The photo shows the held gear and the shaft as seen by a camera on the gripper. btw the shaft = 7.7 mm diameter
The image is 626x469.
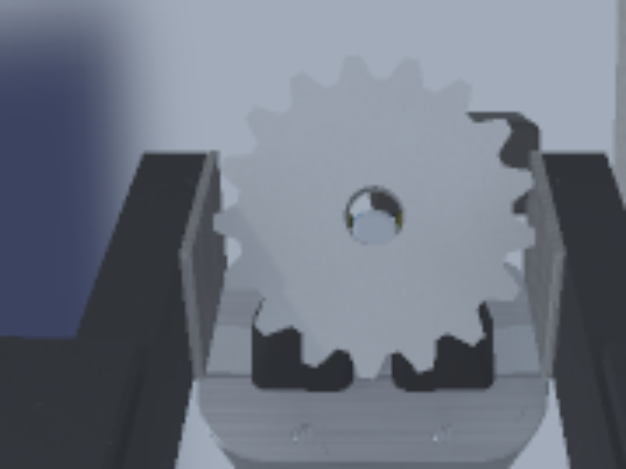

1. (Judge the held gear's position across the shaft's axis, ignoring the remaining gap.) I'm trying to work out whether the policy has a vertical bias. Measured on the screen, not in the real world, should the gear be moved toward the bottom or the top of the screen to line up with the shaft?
Bottom
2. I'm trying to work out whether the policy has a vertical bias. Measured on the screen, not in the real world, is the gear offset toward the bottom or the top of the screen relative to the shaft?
Top
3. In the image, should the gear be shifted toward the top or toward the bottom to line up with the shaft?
Toward the bottom
